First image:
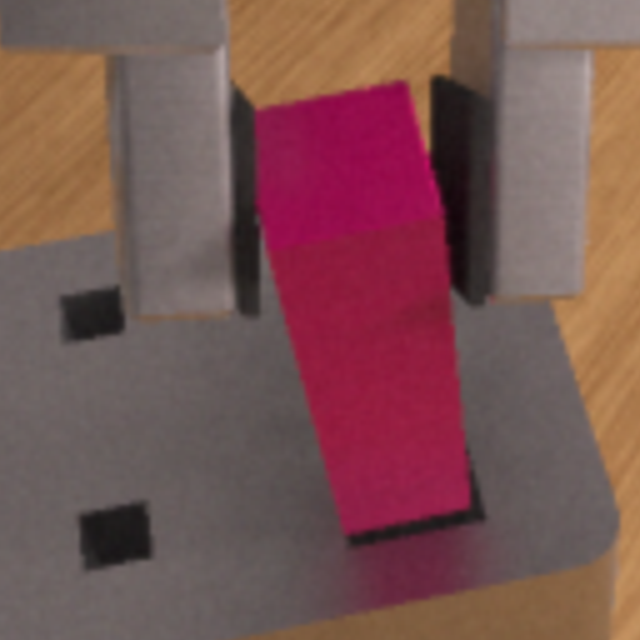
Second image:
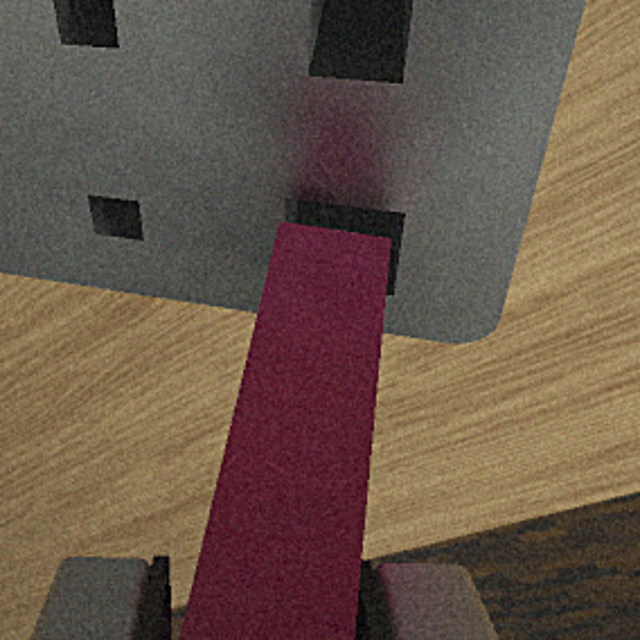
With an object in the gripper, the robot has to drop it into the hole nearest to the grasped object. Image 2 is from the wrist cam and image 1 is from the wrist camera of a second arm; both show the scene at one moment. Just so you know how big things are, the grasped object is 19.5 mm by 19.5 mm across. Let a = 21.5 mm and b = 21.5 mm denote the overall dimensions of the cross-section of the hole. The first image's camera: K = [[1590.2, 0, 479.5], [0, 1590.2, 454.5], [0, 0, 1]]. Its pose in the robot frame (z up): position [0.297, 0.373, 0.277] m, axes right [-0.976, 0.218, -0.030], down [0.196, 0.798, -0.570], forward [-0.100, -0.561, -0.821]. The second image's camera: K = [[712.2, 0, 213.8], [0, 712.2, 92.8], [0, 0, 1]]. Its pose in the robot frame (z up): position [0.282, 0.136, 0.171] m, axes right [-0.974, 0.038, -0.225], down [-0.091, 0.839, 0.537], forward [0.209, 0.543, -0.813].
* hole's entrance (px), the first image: (404, 477)
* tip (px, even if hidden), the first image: (395, 465)
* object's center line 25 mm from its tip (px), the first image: (380, 386)
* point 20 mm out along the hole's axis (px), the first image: (395, 400)
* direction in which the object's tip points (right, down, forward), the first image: [0.03, 0.45, 0.89]
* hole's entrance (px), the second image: (341, 248)
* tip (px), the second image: (332, 261)
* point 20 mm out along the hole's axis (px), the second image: (331, 334)
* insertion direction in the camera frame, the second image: [0.22, -0.54, 0.81]
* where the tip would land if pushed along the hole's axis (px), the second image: (334, 247)
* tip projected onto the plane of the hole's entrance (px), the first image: (396, 479)

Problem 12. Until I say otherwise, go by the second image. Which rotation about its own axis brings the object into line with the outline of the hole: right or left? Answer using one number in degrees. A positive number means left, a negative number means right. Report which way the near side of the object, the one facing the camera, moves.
0

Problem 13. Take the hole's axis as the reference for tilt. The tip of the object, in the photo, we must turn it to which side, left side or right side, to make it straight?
left

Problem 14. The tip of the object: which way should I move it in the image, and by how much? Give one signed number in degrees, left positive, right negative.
2°

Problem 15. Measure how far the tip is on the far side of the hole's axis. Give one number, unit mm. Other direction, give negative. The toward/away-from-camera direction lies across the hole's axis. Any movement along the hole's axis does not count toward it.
0.0

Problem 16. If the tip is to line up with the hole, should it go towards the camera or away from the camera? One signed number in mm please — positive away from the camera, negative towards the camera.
0.0

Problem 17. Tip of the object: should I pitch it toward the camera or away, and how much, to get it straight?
Away, 8°

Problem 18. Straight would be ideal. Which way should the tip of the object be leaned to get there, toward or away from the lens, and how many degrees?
Away from the lens, 8°

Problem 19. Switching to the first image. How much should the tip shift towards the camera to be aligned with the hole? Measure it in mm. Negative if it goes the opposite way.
-0.1
